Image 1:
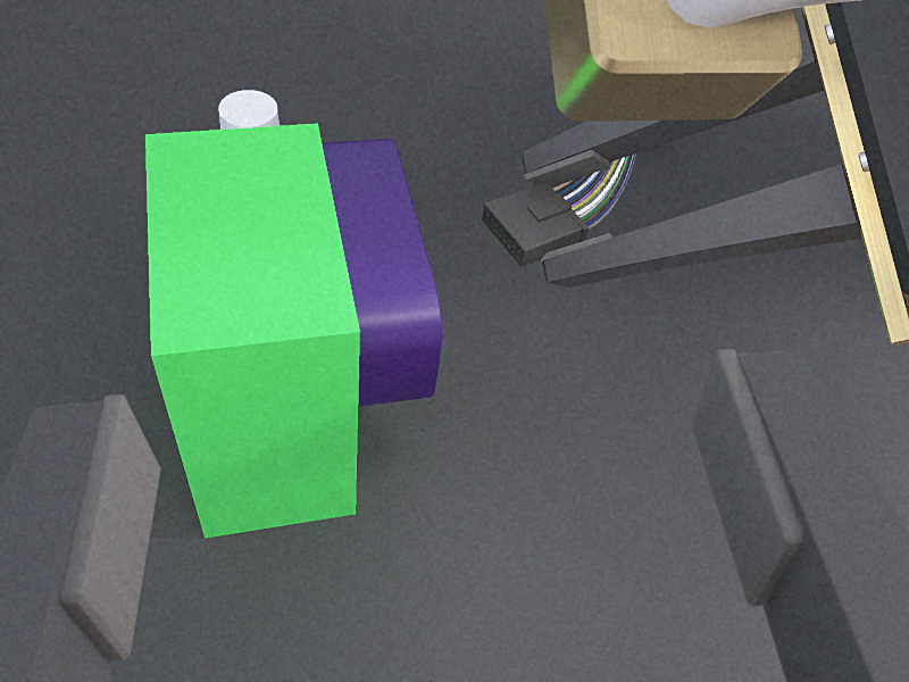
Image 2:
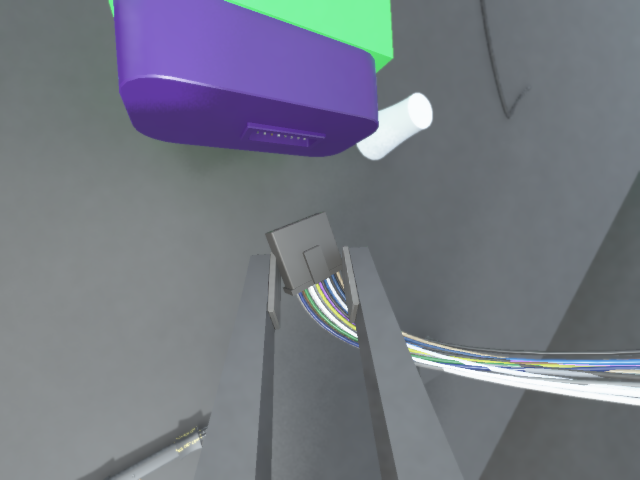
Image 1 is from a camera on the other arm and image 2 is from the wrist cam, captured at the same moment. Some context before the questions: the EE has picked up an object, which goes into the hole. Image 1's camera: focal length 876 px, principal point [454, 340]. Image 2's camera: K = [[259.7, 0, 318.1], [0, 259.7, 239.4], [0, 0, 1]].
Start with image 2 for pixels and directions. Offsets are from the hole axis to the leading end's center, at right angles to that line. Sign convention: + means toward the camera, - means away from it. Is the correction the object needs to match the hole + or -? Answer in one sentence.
The correction is +.

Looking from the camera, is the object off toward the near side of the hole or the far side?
Far side

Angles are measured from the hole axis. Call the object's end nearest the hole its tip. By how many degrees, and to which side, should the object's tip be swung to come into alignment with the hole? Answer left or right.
16.6 degrees, right

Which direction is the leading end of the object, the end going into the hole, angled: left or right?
left

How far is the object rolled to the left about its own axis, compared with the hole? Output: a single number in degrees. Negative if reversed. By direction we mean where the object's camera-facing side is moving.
-1.4

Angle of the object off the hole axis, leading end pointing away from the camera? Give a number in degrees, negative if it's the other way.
-6.8

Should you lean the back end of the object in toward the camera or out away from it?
toward

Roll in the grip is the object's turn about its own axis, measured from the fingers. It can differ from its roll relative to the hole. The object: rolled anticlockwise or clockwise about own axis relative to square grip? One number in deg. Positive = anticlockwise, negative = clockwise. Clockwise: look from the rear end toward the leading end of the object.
-28.2
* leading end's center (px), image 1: [502, 235]
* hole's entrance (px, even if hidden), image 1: [411, 248]
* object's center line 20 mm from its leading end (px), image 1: [555, 215]
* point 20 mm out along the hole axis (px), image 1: [477, 242]
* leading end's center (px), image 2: [295, 221]
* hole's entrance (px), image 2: [283, 139]
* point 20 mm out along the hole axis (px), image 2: [287, 196]
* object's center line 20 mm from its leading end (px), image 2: [314, 272]
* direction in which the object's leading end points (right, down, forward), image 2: [-0.33, -0.93, -0.15]
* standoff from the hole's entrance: 29 mm
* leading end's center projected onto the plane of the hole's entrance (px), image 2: [290, 142]
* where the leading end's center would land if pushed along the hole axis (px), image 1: [408, 243]
